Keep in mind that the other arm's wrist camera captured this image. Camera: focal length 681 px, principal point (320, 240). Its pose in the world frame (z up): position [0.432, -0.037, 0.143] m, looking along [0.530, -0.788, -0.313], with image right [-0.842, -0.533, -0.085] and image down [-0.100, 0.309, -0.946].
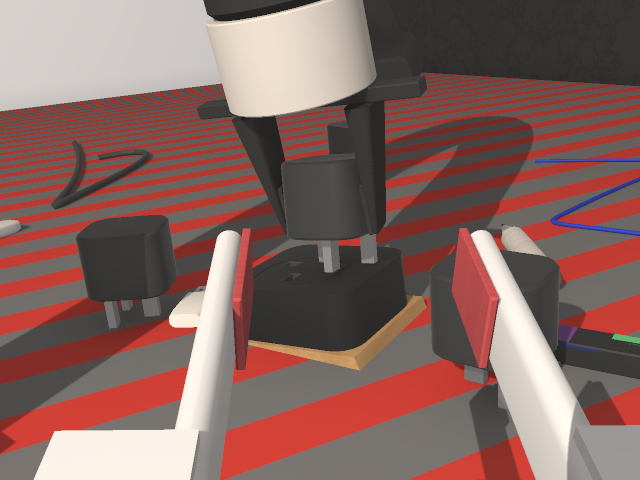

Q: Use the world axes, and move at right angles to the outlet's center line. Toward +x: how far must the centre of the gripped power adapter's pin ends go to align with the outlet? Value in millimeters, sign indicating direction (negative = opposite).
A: 21.6

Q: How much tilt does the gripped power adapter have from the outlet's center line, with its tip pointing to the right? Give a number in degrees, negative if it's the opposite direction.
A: -4

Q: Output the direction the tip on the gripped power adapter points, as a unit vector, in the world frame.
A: [-0.07, 0.12, -0.99]

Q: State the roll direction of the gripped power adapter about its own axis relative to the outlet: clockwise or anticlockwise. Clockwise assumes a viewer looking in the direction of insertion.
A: anticlockwise

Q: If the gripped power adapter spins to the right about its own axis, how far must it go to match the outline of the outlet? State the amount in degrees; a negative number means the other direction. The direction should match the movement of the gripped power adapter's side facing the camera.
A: -7

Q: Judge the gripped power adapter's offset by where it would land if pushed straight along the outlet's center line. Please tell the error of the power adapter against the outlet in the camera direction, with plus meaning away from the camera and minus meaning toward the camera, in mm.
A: -11.4 mm

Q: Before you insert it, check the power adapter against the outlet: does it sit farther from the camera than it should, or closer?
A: Closer

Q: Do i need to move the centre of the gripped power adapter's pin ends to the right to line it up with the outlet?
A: no

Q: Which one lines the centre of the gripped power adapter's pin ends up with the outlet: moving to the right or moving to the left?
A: left

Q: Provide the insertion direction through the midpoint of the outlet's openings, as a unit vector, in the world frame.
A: [-0.08, 0.00, -1.00]

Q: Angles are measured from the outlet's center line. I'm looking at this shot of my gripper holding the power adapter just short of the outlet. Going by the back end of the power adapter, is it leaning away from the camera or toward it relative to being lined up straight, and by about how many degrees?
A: Away from the camera, 5°

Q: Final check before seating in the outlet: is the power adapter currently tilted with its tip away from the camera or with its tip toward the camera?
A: It is tilted with its tip 5° toward the camera.

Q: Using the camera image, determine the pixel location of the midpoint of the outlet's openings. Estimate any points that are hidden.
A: (299, 271)

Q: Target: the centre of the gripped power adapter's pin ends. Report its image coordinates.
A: (339, 267)

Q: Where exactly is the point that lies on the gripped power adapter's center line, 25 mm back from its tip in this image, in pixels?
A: (335, 213)

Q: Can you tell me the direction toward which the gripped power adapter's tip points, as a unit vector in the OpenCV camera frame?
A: [0.08, 0.98, 0.18]

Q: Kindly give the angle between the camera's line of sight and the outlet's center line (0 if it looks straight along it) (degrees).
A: 72

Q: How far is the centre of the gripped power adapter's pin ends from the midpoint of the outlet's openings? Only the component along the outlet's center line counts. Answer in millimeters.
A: 2.9 mm

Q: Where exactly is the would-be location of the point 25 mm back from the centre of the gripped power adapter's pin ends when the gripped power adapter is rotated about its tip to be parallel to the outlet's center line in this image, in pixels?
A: (331, 214)

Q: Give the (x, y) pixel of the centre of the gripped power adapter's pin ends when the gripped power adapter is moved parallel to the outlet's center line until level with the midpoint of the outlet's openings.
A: (340, 273)

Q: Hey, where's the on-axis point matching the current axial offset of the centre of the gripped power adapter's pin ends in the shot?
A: (298, 265)

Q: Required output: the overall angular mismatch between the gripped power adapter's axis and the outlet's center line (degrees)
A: 7
